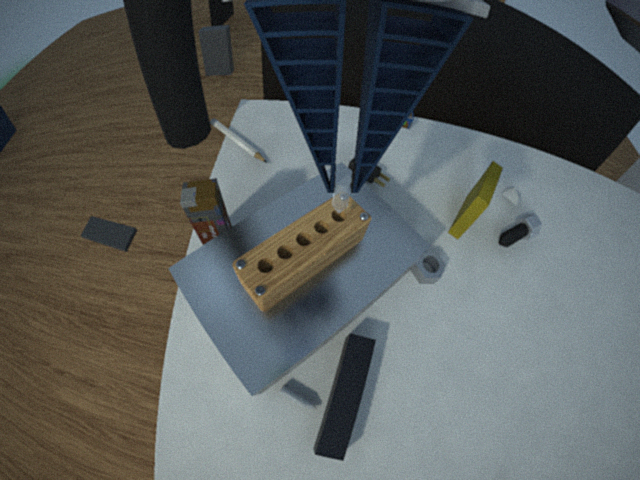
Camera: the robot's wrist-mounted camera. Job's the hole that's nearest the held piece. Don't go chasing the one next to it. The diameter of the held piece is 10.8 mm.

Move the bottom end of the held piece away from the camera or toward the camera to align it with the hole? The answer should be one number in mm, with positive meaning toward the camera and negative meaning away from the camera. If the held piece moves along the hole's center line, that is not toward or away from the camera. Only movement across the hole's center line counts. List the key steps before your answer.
Bottom at (338, 211), hole at (338, 215)
Gap along the axis ≈ 12.8 mm
Pushed straight in, it lands at (336, 221)
Its miss has a component of 5.7 px toward the camera
Scale that way ≈ 1.08 px/mm
Offset = 5.7 / 1.08 = 5.3 mm
Answer: -5.3
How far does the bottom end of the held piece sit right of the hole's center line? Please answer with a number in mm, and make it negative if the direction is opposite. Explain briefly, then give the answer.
Bottom at (338, 211), hole at (338, 215)
Gap along the axis ≈ 12.8 mm
Pushed straight in, it lands at (336, 221)
Its miss has a component of 0.7 px left
Scale that way ≈ 1.3 px/mm
Offset = 0.7 / 1.3 = 0.5 mm
Answer: -0.5
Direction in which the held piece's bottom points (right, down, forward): [-0.02, 0.47, 0.88]
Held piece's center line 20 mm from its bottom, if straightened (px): (343, 194)
